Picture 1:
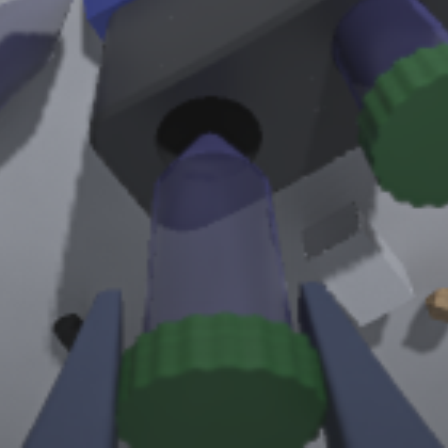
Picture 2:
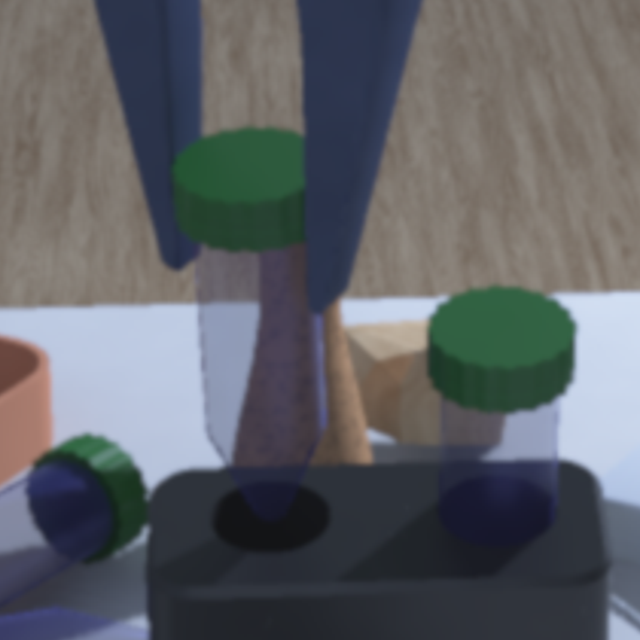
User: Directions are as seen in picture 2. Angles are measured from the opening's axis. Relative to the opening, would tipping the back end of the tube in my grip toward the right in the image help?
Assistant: Yes

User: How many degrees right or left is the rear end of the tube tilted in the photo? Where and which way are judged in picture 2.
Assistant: 2° left.
